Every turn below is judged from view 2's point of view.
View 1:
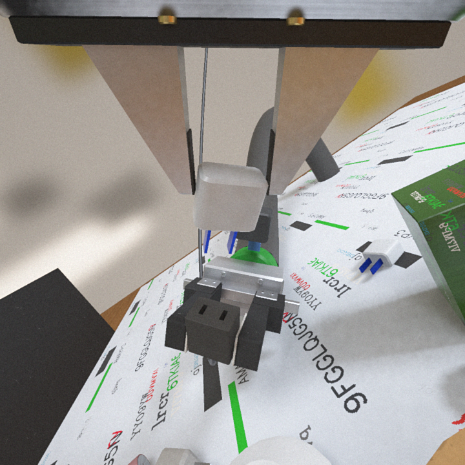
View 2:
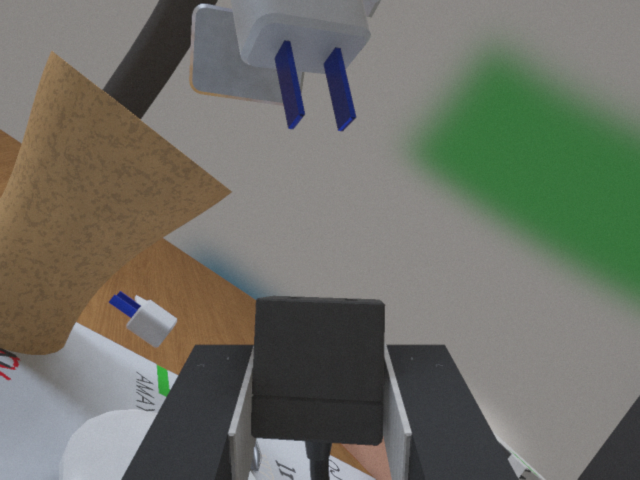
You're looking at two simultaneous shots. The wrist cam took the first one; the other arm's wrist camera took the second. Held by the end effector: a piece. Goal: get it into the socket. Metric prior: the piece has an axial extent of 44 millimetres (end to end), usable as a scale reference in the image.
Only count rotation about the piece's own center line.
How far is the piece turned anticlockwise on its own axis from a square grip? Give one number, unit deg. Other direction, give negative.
-10
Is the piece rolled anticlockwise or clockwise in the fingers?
clockwise
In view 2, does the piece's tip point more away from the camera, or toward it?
toward
